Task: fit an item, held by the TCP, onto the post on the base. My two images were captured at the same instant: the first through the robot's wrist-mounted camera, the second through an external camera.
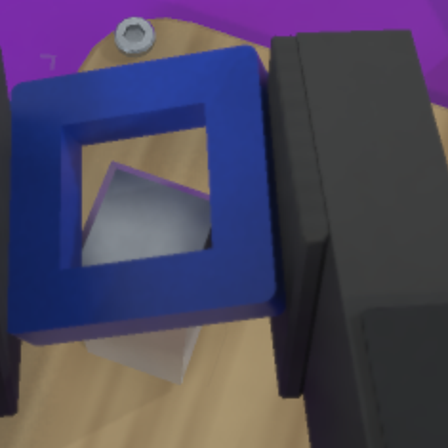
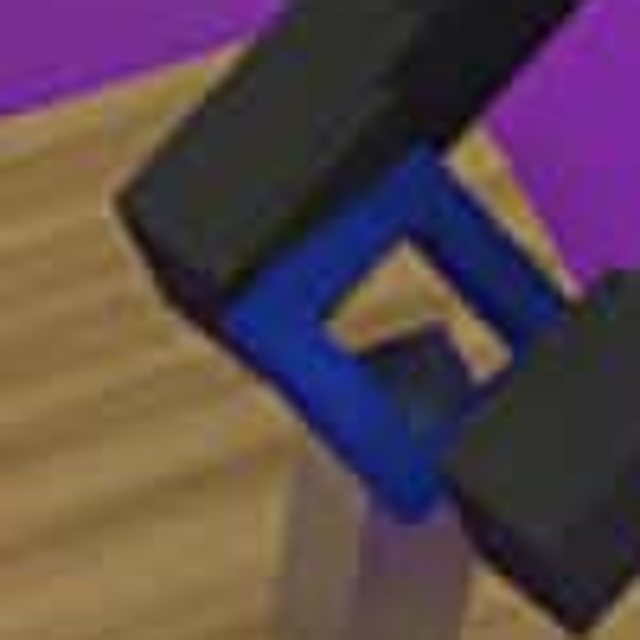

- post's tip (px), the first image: [148, 236]
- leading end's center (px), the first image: [151, 203]
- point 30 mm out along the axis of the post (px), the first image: [142, 111]
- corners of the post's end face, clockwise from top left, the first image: [116, 168], [219, 204], [181, 307], [74, 269]
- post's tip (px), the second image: [409, 392]
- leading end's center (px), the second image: [406, 348]
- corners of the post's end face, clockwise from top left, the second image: [326, 362], [439, 324], [493, 422], [378, 461]
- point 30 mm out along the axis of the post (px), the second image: [451, 170]
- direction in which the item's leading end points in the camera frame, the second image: [-0.22, 0.23, 0.95]
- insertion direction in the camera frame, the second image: [-0.05, 0.47, 0.88]
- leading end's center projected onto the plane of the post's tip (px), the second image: [397, 396]
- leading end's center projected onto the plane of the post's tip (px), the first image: [152, 226]
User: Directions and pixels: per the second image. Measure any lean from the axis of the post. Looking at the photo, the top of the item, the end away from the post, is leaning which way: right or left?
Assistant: right
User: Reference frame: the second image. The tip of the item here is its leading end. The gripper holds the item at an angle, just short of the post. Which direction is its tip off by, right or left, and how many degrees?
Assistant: Left, 13 degrees
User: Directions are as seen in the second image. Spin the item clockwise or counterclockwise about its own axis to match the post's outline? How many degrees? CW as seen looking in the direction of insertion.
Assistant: clockwise, 23 degrees
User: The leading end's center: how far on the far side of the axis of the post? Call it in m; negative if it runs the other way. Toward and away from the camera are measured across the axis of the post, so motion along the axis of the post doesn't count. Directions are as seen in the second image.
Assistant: -0.001
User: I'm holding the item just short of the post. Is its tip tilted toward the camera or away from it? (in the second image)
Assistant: Away from the camera.
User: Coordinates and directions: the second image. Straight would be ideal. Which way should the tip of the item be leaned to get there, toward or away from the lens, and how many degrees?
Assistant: Toward the lens, 12°
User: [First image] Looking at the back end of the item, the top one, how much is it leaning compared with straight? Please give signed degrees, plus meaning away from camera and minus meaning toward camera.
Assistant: +3°
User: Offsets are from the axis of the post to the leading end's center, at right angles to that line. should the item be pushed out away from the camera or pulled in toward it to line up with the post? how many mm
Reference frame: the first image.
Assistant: pulled in toward the camera, 1 mm
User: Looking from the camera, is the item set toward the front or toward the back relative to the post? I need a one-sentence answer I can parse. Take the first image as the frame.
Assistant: It is set toward the back.
